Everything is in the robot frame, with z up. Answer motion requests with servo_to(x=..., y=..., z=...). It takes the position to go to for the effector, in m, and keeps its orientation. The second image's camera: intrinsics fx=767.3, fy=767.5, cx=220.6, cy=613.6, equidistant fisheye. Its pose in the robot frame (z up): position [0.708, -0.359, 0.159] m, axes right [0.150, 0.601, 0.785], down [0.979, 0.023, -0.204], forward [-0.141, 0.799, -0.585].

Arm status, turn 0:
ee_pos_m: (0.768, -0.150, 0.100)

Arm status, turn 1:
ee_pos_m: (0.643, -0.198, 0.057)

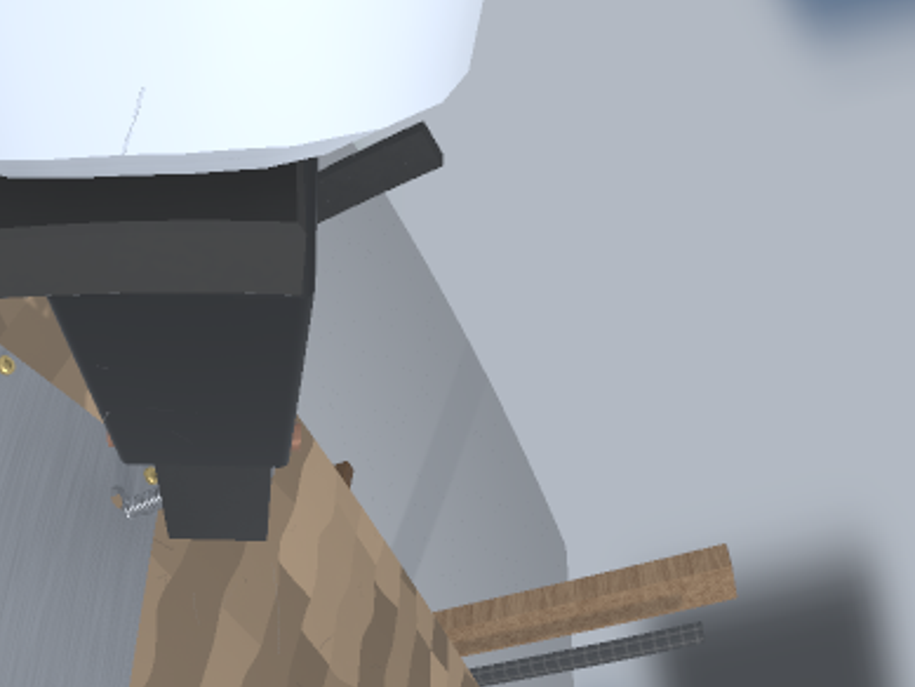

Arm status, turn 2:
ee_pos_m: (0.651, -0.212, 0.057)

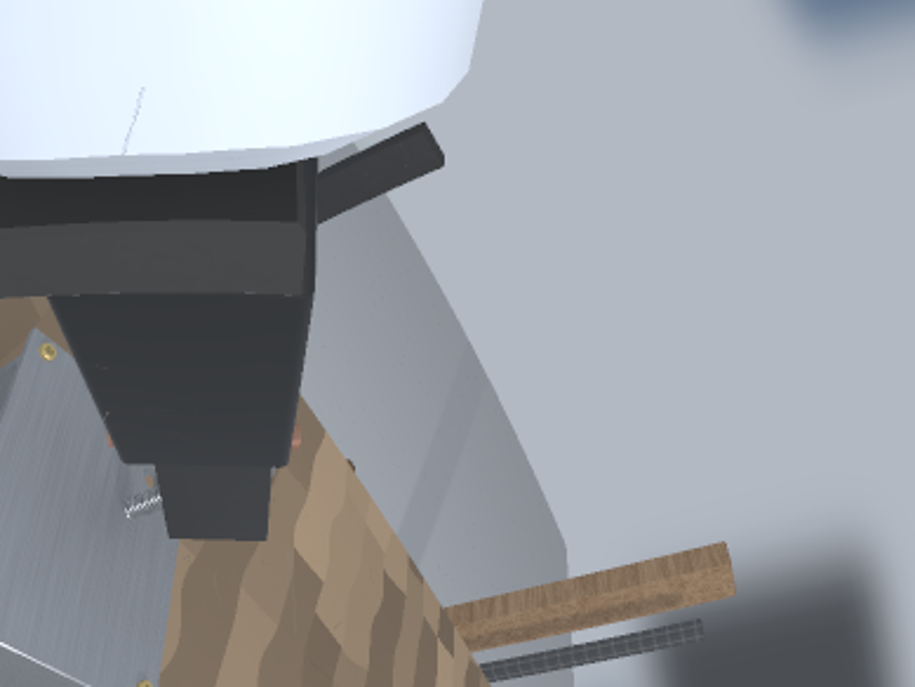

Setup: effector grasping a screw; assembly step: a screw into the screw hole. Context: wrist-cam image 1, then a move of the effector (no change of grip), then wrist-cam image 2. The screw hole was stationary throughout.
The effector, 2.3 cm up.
servo_to(x=0.651, y=-0.212, z=0.080)
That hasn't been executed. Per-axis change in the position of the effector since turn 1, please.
(0.008, -0.014, 0.000)
